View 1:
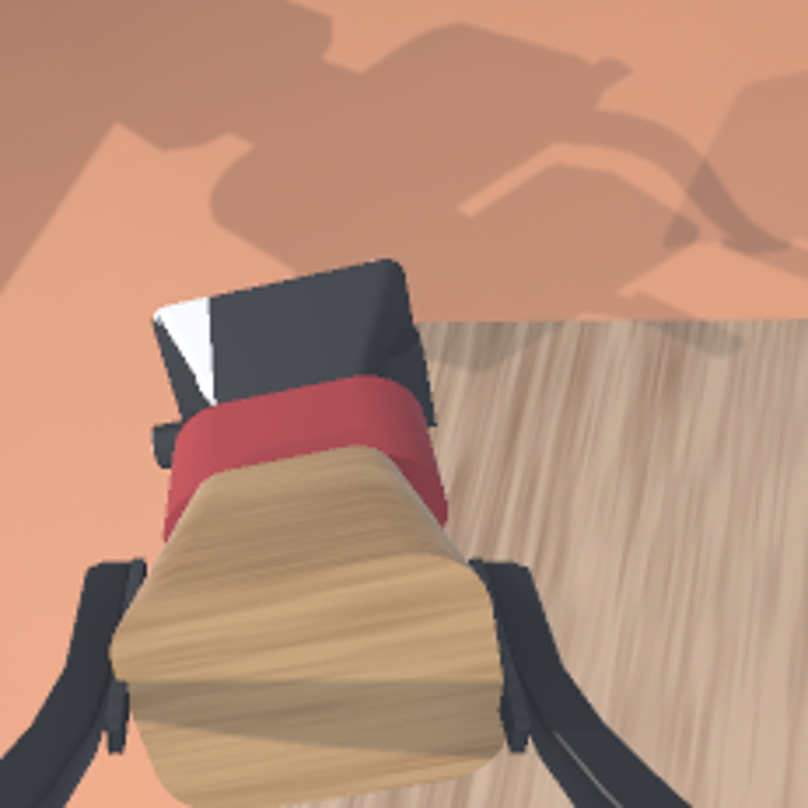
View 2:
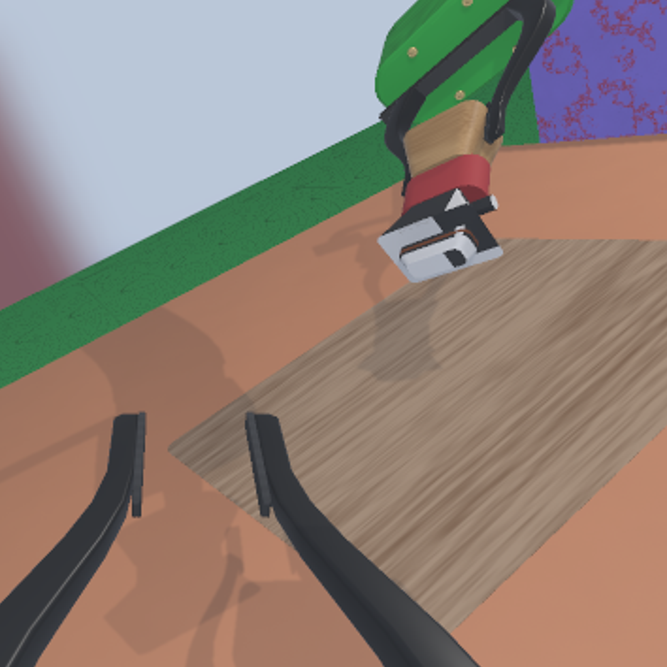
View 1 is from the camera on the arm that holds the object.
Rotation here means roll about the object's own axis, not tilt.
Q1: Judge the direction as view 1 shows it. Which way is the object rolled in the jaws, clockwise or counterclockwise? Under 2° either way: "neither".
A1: counterclockwise
